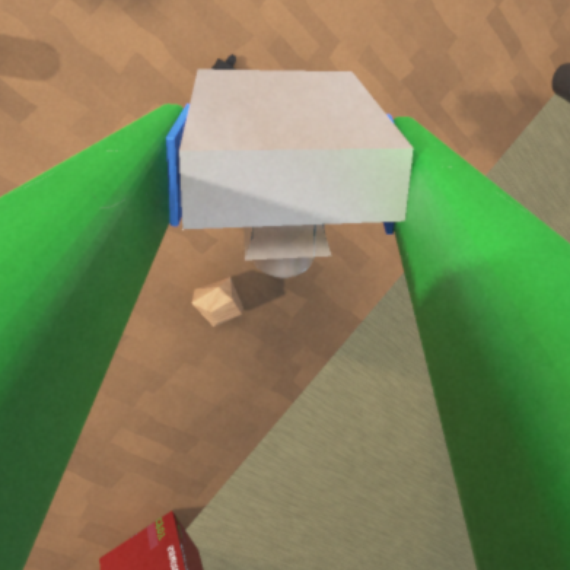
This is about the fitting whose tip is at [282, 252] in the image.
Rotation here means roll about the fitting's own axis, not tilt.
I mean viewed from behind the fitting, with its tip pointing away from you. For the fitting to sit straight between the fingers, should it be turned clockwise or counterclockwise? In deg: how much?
7 degrees clockwise

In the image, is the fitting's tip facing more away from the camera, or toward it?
away
